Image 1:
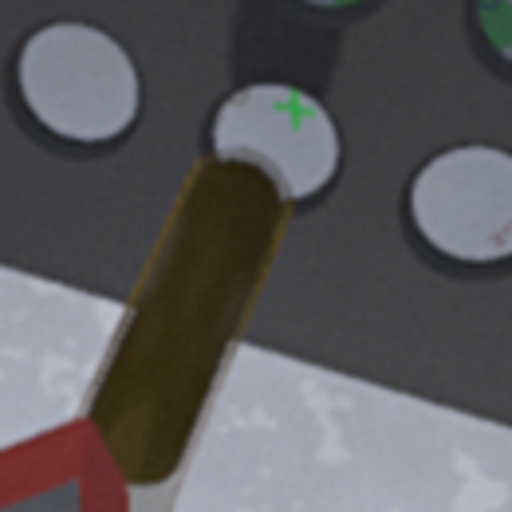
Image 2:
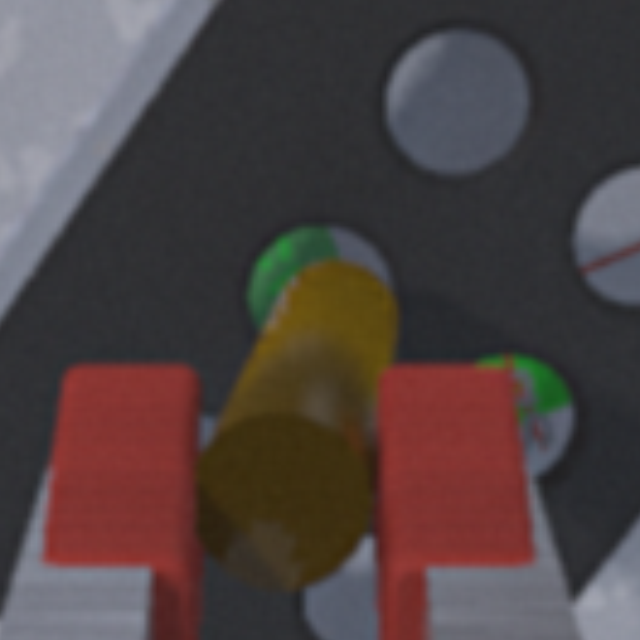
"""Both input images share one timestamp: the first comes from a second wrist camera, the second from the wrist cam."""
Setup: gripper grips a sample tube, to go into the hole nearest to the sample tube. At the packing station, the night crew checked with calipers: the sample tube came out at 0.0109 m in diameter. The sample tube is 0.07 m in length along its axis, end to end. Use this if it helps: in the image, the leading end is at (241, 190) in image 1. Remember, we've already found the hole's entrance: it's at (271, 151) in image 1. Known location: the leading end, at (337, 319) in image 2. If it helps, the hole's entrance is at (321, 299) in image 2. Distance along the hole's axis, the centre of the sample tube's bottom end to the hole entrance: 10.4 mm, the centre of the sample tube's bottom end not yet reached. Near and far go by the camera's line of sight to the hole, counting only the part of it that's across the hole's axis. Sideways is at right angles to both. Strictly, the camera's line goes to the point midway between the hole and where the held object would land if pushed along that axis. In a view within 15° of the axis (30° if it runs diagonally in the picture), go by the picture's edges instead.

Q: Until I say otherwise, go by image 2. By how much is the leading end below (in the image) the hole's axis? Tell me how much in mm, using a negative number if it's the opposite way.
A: -1

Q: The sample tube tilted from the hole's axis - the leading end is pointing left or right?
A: Right

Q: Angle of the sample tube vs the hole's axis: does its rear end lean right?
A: No

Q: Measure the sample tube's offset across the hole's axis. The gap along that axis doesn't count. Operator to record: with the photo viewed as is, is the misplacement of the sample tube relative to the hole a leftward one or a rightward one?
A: Rightward

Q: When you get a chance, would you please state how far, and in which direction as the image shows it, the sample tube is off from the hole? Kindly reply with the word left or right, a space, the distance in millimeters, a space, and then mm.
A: right 1 mm

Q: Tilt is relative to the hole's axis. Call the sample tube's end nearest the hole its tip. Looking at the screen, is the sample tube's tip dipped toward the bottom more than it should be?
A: Yes

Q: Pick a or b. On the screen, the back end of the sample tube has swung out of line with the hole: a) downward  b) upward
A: b

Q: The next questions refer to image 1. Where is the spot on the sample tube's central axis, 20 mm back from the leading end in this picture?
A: (188, 311)

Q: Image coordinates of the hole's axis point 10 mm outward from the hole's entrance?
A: (249, 193)

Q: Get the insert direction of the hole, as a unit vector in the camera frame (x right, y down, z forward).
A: [0.29, -0.60, 0.75]

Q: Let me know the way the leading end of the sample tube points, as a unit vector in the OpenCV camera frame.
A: [0.30, -0.70, 0.65]

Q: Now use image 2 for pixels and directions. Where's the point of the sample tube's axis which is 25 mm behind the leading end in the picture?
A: (322, 368)

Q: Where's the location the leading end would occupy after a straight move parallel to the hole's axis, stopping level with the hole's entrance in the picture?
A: (329, 293)

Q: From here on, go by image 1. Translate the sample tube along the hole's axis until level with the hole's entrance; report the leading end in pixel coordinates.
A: (263, 147)
